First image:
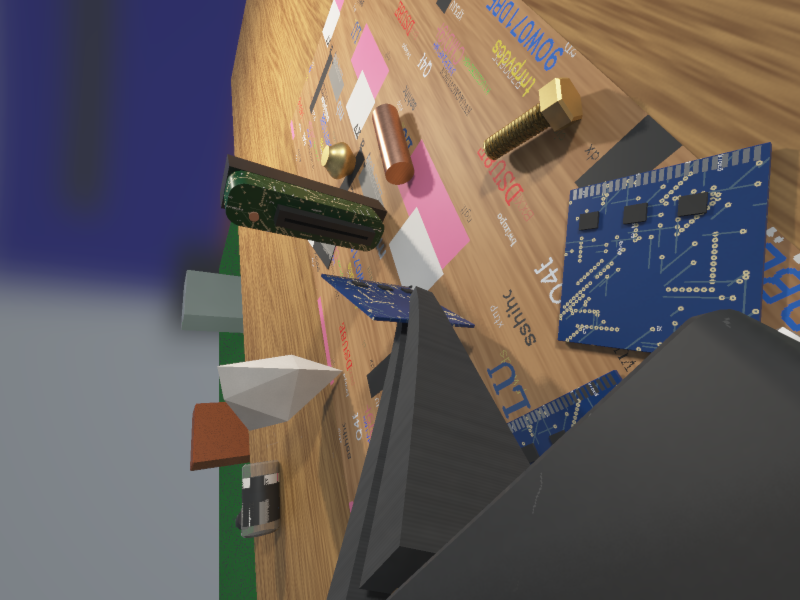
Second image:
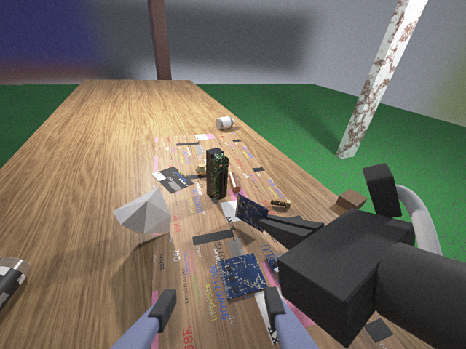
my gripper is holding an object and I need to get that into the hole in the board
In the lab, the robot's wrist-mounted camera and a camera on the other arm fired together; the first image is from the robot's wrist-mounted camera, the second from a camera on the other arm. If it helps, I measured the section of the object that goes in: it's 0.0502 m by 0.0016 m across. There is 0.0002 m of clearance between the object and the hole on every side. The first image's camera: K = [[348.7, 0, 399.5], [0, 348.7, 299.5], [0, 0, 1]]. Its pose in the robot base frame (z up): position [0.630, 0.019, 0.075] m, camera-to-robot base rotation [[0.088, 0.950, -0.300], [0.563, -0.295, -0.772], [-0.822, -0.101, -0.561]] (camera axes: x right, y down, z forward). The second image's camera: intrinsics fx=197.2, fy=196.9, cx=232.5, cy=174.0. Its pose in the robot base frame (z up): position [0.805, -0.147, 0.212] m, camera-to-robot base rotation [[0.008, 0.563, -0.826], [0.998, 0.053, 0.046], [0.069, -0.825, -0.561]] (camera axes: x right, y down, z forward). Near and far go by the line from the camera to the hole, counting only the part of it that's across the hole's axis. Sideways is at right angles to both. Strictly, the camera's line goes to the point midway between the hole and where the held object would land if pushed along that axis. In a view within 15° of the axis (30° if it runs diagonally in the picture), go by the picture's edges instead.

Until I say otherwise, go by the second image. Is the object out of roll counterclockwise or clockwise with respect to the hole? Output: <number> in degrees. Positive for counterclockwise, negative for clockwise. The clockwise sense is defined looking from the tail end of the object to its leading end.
0
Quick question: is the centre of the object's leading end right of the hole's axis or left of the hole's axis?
left
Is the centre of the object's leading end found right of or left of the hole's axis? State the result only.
left
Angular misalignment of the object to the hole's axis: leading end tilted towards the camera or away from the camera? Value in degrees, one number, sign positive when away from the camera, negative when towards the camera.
-12
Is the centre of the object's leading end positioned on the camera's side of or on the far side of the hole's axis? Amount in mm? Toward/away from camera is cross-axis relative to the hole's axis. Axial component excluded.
6 mm to the far side
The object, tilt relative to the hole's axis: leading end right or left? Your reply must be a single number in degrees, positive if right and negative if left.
-15
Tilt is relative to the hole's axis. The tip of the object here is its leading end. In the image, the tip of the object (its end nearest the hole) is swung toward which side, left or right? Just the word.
left
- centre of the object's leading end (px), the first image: (367, 281)
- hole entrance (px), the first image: (329, 229)
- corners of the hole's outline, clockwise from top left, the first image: (285, 218), (368, 237), (366, 239), (284, 221)
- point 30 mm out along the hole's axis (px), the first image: (343, 258)
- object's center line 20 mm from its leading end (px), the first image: (386, 294)
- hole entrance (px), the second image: (224, 185)
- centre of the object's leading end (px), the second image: (236, 205)
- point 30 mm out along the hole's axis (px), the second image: (234, 194)
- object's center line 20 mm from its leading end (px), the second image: (246, 211)
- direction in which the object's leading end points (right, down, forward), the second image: [-0.80, -0.39, 0.45]
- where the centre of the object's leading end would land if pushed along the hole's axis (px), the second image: (222, 190)
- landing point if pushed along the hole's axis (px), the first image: (343, 238)
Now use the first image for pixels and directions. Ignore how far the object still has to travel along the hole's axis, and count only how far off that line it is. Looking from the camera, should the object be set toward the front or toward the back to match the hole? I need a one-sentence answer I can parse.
It should be set toward the front.
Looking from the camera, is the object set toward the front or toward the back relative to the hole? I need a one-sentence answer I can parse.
It is set toward the back.
